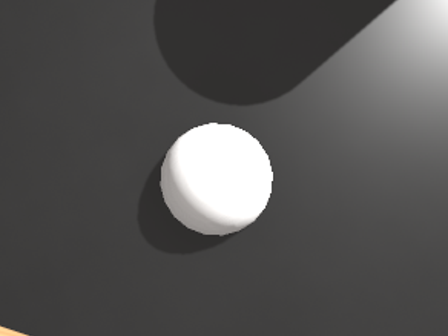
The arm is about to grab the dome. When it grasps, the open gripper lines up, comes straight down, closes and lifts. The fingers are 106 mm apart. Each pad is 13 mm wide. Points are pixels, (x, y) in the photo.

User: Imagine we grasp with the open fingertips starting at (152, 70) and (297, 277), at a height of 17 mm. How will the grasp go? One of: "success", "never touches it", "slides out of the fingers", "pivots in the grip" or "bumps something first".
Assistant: slides out of the fingers
